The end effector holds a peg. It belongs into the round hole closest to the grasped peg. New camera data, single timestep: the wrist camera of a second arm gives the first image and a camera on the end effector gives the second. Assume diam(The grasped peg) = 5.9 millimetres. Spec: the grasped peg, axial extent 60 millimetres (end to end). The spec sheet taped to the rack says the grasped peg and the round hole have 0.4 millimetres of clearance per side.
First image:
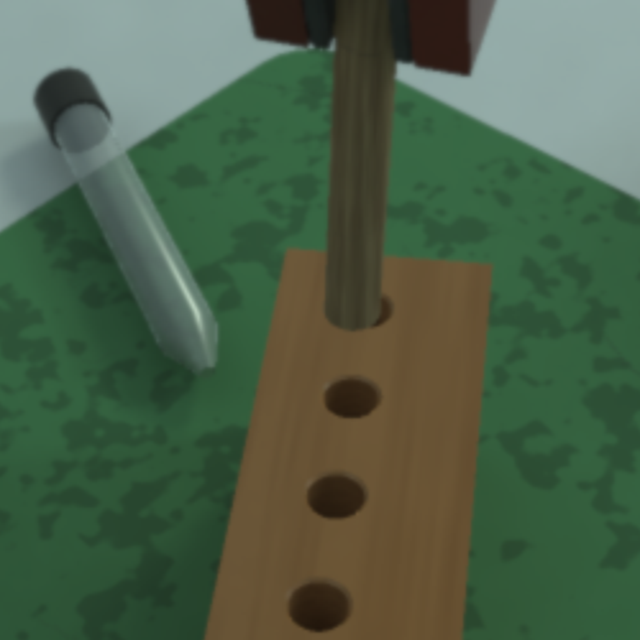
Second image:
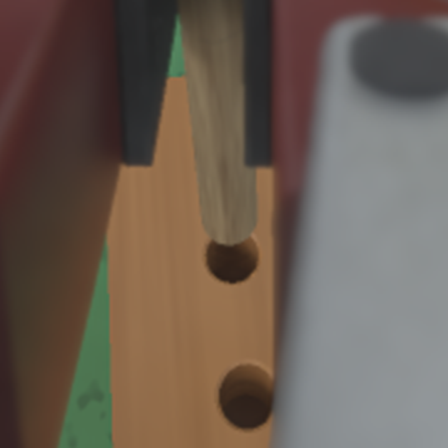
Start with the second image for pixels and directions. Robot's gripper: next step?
Swing the peg's top 2 degrees right and 2 degrees toward the camera, pivoting on its bottom. Shift the peg 5.4 mm away from the camera. Then guide it straight in.
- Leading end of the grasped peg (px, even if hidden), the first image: [351, 314]
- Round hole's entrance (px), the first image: [335, 494]
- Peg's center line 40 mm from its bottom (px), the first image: [367, 9]
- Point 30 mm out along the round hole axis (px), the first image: [336, 301]
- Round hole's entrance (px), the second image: [232, 254]
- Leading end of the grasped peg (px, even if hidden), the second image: [229, 219]
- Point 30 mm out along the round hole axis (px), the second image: [234, 140]
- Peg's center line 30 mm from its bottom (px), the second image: [218, 59]
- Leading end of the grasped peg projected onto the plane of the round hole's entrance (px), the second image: [228, 299]
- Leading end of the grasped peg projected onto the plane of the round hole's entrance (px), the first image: [349, 461]
